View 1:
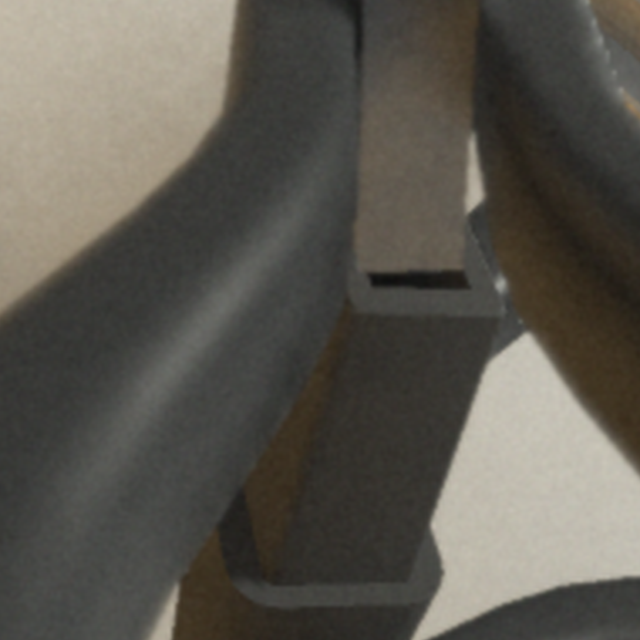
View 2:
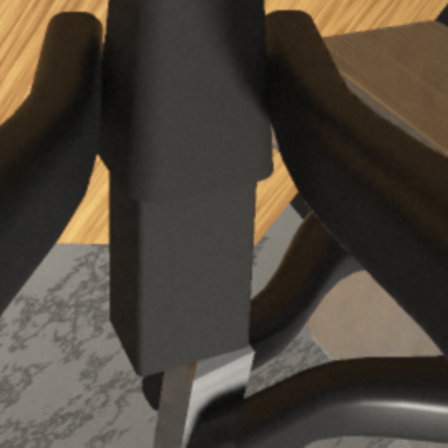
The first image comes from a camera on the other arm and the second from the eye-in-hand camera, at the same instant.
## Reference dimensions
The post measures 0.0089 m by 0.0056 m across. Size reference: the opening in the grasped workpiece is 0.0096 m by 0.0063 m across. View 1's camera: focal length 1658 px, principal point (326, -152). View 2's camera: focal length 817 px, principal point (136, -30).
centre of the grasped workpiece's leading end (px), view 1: (401, 234)
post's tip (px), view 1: (402, 233)
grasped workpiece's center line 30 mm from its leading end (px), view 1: (294, 578)
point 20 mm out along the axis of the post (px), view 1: (392, 483)
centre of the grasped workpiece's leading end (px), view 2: (177, 333)
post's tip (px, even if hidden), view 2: (213, 339)
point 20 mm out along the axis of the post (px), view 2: (235, 219)
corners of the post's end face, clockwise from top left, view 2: (185, 340), (227, 321), (240, 339), (198, 358)
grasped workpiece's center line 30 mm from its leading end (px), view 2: (183, 91)
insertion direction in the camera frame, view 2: [-0.08, 0.87, 0.48]
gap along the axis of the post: 5.6 mm
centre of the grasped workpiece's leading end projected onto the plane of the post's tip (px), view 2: (172, 364)
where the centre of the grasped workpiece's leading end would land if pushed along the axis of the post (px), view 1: (404, 162)

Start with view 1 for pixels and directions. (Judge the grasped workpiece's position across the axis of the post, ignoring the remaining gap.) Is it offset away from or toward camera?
Away

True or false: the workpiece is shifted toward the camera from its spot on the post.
False

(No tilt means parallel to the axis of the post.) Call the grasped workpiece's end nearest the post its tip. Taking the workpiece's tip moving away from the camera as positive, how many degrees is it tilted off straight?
4°

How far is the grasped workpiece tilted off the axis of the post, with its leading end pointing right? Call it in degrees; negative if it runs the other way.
12

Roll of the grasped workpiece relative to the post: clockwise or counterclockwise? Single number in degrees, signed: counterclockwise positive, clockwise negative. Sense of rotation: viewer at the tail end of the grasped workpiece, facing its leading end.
-9

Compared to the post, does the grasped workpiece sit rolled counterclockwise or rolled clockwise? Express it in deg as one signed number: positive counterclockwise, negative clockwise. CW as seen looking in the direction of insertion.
-9

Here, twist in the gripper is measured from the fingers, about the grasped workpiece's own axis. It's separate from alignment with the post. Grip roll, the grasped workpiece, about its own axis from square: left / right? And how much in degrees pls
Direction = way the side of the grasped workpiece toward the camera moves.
left, 21 deg

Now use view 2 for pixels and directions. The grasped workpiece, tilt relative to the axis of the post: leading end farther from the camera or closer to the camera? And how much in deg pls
closer, 11 deg

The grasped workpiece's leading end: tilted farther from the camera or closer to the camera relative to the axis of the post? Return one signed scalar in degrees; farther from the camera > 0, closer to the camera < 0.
-11

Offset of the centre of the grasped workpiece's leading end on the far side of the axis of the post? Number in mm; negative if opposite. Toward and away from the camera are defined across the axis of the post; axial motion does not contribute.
-4.6

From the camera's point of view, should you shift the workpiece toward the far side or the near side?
The far side
